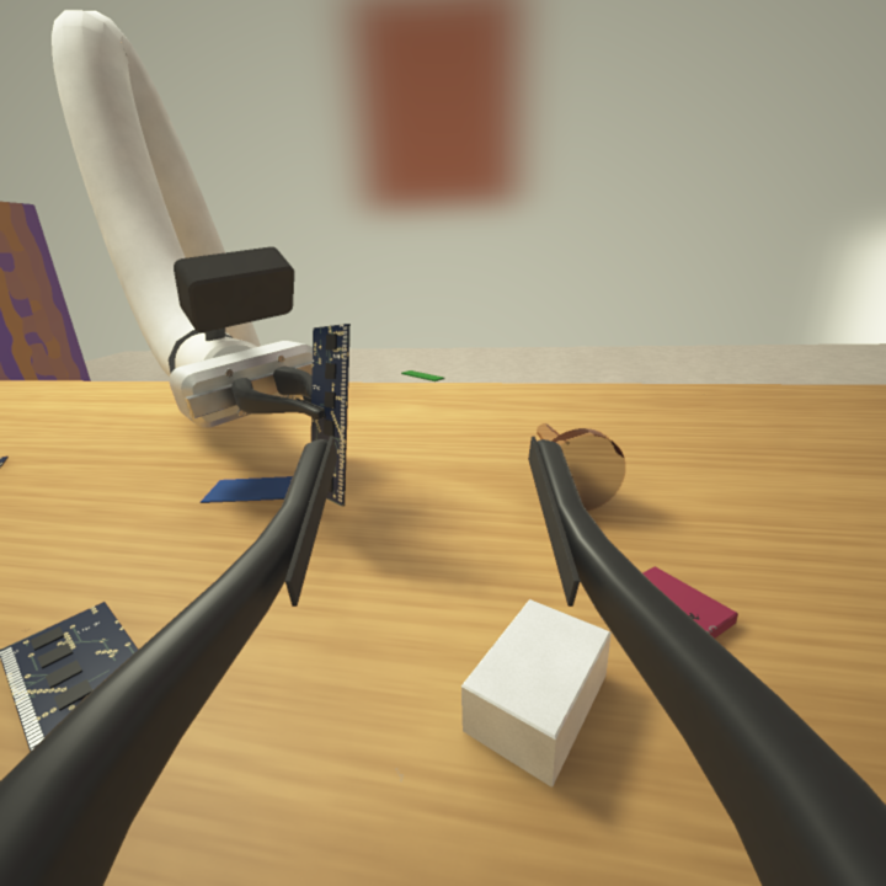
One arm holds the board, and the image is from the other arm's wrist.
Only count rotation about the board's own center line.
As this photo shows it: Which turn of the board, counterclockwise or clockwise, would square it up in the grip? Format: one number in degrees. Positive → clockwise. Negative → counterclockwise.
-19
